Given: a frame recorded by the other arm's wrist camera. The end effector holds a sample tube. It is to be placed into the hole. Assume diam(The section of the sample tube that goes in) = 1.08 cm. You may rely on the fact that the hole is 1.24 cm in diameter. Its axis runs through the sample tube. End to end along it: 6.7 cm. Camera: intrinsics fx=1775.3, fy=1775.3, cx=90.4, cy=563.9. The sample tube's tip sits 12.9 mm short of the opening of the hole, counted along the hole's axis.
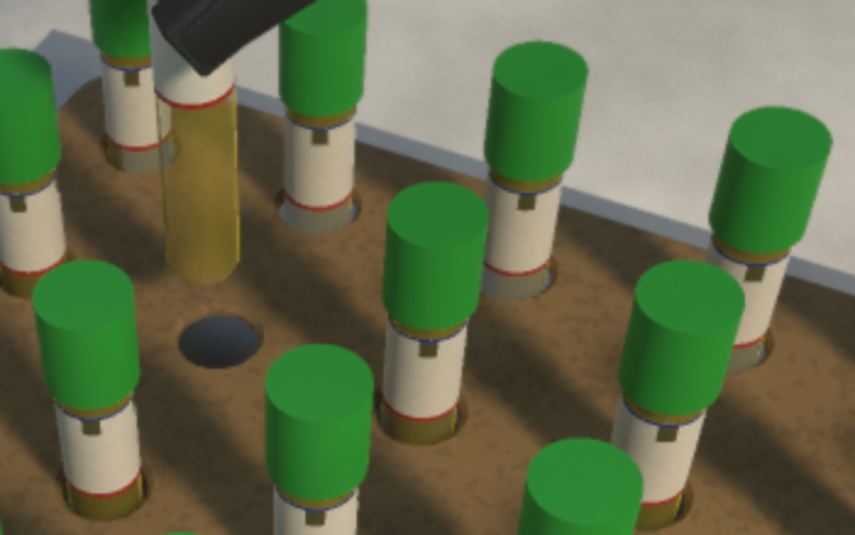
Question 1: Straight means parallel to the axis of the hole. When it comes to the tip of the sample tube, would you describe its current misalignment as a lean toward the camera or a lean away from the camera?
Away
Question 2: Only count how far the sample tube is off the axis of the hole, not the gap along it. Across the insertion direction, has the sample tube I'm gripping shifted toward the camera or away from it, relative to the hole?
It has shifted away from the camera.
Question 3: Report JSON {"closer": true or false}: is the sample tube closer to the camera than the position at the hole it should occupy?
{"closer": false}
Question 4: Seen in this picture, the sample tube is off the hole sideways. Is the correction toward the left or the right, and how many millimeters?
Toward the right, 2 mm
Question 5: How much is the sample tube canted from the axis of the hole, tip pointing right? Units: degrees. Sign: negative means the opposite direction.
0.5
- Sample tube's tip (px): (203, 261)
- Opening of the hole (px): (217, 335)
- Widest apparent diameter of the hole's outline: 81 px
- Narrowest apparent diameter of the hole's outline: 57 px
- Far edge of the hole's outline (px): (216, 307)
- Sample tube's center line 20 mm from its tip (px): (198, 157)
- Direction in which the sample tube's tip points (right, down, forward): [0.09, 0.59, 0.80]
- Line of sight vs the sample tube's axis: 45.8 deg
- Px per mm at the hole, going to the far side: 4.6
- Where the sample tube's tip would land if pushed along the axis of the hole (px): (205, 323)
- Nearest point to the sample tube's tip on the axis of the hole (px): (215, 273)
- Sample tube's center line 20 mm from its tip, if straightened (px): (199, 154)
